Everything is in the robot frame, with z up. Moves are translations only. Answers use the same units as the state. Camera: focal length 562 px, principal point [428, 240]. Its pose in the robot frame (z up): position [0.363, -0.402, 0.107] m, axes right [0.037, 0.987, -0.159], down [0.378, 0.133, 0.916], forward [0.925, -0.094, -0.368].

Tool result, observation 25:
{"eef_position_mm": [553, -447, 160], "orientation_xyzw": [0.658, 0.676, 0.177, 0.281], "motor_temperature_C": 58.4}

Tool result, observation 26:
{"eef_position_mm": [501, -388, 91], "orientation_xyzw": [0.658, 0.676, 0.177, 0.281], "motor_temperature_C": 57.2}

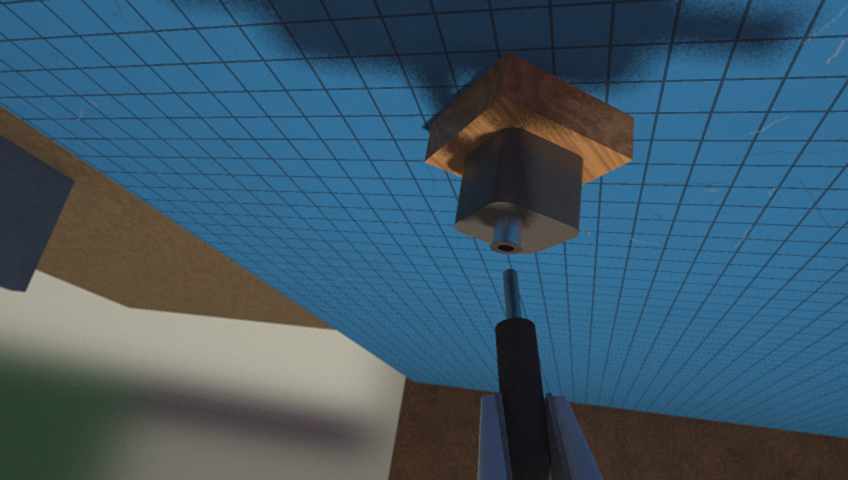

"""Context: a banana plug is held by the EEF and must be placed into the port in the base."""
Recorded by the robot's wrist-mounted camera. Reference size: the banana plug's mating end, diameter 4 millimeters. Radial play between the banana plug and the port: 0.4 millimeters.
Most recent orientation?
[0.658, 0.676, 0.177, 0.281]

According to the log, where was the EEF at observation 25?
[553, -447, 160]
